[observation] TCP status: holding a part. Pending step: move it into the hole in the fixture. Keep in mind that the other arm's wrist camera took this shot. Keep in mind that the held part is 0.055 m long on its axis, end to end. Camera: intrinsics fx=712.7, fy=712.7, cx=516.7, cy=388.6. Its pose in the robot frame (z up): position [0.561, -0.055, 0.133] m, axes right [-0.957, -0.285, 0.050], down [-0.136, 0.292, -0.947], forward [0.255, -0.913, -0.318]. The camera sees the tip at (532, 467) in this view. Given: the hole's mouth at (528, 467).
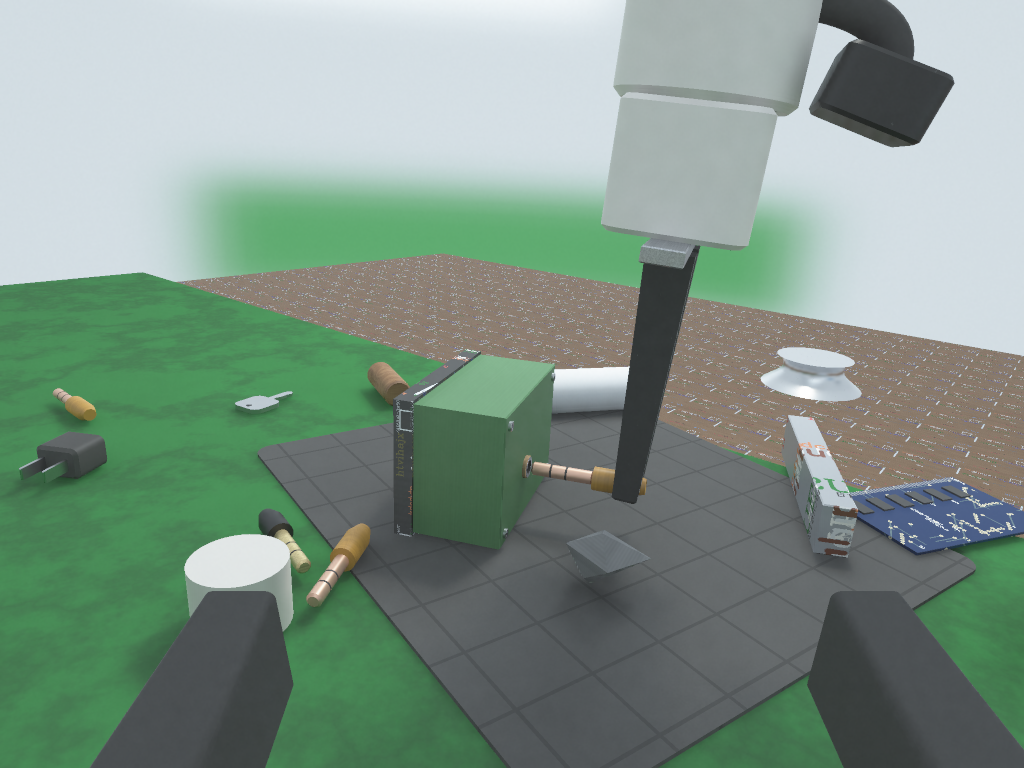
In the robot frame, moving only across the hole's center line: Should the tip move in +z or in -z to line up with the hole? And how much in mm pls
0.0 mm
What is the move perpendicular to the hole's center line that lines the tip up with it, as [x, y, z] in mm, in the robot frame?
[0.0, -0.3, 0.0]
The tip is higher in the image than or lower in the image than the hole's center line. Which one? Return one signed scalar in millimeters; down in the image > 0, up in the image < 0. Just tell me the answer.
+0.1
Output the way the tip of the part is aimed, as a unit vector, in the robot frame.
[1.00, 0.00, 0.00]
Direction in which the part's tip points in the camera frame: [-0.96, -0.13, 0.26]
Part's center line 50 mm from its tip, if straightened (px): (635, 485)
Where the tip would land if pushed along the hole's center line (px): (528, 467)
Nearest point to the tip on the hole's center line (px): (532, 467)
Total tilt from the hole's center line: 0°
